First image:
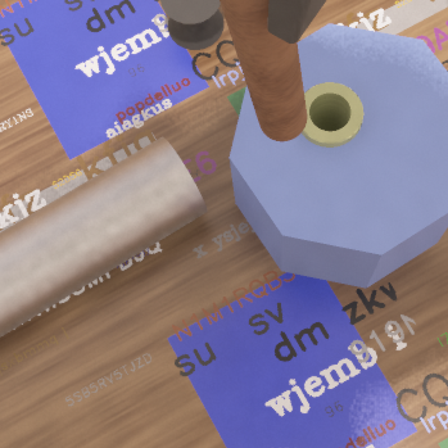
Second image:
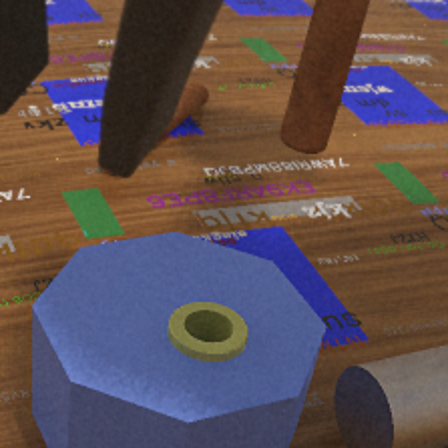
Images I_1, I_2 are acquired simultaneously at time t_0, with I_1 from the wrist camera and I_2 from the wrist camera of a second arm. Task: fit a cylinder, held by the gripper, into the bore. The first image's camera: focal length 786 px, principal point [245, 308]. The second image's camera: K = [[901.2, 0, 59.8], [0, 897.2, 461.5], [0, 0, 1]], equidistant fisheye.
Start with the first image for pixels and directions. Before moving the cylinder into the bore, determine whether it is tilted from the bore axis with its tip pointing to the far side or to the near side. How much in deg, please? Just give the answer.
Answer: Far side, 7°

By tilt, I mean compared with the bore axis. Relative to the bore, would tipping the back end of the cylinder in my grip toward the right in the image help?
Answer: Yes

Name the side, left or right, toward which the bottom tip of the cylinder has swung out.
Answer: right

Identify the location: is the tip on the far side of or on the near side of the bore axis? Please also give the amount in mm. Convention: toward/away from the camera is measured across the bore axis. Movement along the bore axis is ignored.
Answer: Near side, 26.6 mm

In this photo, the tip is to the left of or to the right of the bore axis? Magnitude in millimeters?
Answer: Left, 13.3 mm

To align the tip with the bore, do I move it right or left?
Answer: Right
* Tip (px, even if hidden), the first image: [283, 119]
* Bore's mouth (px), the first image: [330, 112]
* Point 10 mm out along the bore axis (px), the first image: [332, 97]
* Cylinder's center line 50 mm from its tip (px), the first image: [263, 33]
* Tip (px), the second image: [301, 145]
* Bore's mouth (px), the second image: [208, 325]
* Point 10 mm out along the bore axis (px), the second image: [214, 297]
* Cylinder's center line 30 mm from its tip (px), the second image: [331, 40]
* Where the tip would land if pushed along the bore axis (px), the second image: [272, 282]
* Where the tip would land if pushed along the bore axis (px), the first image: [281, 185]
